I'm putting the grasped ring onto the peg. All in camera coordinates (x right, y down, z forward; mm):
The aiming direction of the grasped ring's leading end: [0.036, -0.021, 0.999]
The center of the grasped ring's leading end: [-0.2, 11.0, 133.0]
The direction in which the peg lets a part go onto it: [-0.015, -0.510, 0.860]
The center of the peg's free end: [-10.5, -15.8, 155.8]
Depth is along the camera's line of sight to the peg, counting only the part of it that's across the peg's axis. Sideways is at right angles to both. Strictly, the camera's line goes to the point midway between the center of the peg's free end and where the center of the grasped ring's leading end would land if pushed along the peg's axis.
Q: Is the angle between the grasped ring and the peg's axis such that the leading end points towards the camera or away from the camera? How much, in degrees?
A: Away, 29.3°

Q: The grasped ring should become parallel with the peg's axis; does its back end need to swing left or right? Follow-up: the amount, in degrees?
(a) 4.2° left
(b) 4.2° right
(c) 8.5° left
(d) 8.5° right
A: b

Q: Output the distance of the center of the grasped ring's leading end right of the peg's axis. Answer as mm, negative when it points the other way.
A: 10.4

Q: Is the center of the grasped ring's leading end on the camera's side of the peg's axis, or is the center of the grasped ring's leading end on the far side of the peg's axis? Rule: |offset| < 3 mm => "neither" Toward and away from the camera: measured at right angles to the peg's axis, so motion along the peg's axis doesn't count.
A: Far side
